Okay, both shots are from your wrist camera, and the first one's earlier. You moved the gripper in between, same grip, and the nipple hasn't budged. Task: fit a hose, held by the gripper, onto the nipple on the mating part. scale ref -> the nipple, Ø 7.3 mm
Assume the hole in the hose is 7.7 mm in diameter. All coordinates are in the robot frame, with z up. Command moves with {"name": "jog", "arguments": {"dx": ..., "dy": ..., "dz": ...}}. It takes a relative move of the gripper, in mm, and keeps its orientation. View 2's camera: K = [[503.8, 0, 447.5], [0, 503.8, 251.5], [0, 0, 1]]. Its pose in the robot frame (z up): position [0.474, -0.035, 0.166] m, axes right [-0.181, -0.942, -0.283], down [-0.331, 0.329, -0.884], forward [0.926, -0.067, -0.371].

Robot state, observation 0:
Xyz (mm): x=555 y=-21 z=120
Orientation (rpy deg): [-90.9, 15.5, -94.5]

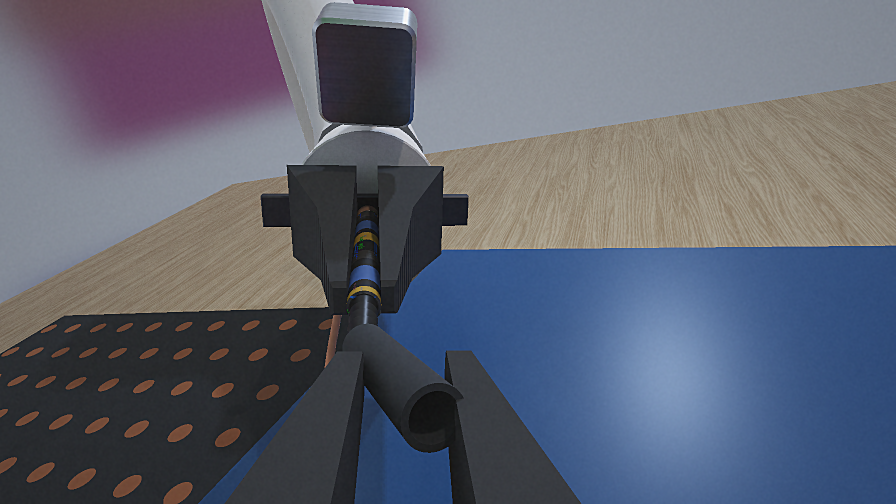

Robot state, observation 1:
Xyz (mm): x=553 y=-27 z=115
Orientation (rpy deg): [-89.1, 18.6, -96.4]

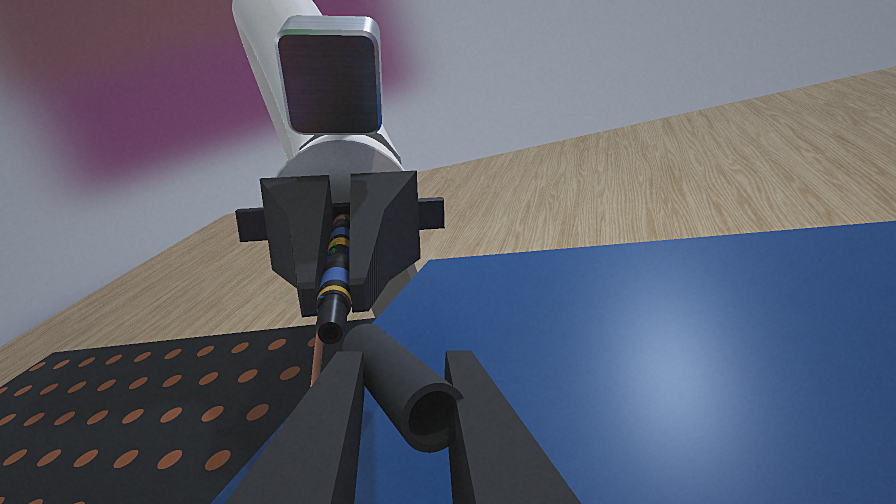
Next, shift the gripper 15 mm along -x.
{"name": "jog", "arguments": {"dx": -15, "dy": 0, "dz": 0}}
